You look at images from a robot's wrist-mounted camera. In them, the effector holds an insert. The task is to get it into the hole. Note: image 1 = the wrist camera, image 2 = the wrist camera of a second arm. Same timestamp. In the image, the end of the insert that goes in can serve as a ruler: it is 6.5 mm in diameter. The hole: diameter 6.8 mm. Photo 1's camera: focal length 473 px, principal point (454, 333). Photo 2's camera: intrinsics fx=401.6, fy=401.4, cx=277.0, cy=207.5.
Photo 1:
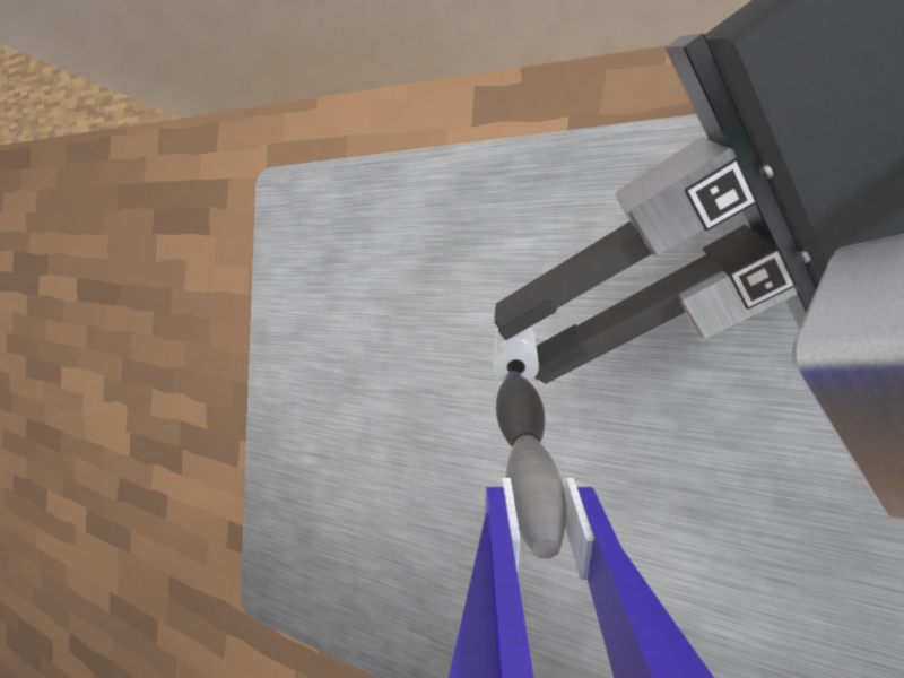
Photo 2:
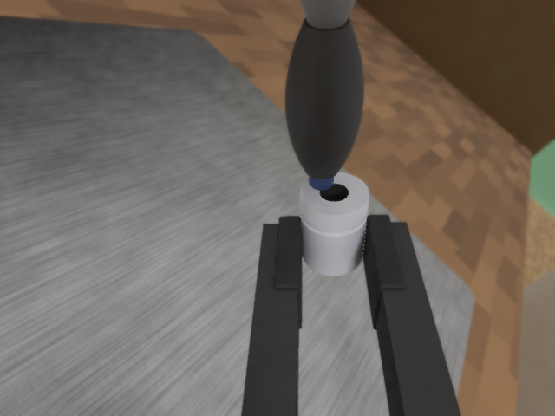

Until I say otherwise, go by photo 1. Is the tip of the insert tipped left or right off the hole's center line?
Left

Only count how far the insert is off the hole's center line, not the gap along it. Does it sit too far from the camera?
Yes.

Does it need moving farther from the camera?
No.

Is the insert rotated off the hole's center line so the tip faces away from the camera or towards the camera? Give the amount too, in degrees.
Away, 4°

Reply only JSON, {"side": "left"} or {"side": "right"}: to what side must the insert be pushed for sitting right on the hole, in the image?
{"side": "right"}

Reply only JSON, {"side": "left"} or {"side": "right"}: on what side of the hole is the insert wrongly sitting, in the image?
{"side": "left"}
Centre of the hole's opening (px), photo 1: (516, 367)
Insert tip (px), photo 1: (513, 377)
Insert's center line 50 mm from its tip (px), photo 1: (529, 461)
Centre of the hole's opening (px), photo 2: (334, 192)
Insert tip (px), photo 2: (321, 182)
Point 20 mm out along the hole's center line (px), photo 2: (336, 122)
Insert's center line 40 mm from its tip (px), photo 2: (326, 28)
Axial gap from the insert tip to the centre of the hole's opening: 0.7 mm
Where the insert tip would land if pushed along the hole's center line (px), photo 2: (321, 184)
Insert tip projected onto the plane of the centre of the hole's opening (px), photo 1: (513, 376)
